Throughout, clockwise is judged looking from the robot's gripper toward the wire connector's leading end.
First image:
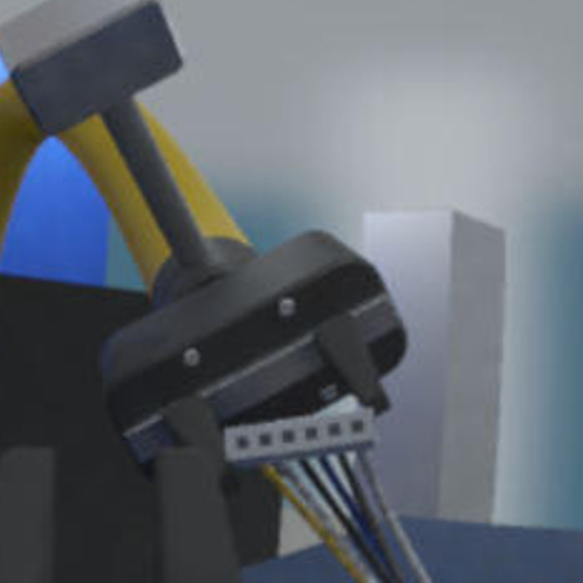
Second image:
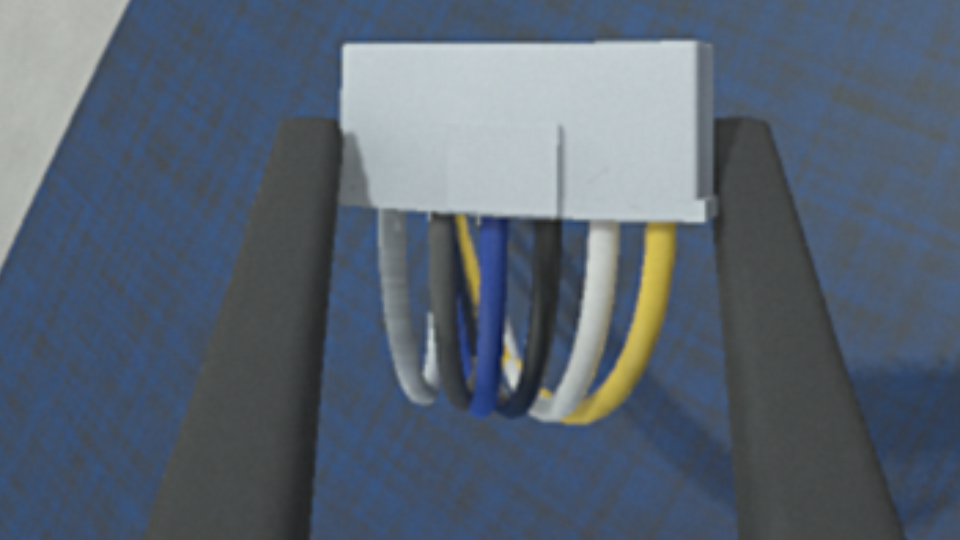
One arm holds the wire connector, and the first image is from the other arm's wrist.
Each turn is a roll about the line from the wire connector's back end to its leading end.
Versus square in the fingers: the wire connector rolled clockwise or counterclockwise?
counterclockwise

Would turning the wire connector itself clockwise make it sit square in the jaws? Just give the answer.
yes
